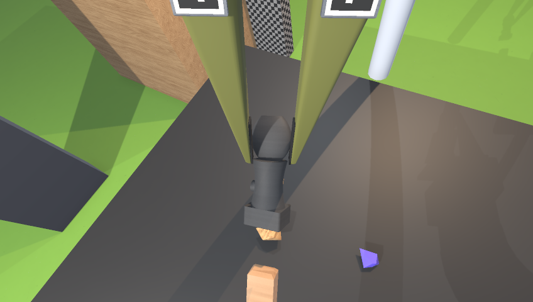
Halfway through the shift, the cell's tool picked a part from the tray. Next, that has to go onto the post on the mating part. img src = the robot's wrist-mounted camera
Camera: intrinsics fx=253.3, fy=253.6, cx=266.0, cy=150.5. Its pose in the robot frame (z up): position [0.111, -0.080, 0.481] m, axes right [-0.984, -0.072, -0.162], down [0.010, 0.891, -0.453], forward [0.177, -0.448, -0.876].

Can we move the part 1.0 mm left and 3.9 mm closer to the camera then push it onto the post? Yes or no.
No. Roll the part 8 degrees counterclockwise, as seen from its rear end. Then make that move, and guide it straight on.

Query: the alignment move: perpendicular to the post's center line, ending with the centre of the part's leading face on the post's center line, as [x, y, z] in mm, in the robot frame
[0.4, 2.1, 3.4]

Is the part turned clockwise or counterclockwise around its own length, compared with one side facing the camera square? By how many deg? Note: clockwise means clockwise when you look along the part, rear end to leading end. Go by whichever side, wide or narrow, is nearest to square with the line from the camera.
clockwise, 24 degrees

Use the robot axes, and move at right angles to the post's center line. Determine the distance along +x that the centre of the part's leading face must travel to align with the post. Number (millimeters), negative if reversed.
+0.4

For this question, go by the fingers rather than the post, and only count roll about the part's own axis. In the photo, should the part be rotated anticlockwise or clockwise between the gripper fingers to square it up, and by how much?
It should be rotated 24° anticlockwise between the fingers.

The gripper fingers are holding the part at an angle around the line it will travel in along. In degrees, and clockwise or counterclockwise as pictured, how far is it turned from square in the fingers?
24 degrees, clockwise

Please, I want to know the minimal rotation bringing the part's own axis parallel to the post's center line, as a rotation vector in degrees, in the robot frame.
[0, 0, 0]
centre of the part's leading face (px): (267, 223)
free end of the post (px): (263, 268)
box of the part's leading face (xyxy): [242, 215, 290, 232]
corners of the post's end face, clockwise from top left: (255, 263), (274, 267), (271, 274), (251, 270)
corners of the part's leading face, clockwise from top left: (242, 224), (256, 215), (290, 222), (279, 232)
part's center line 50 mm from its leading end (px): (270, 141)
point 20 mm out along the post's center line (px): (264, 237)
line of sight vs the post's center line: 59 degrees
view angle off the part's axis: 68 degrees
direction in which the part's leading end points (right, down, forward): [-0.04, 0.99, 0.10]
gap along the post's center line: 27.2 mm
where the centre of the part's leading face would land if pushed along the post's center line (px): (265, 265)
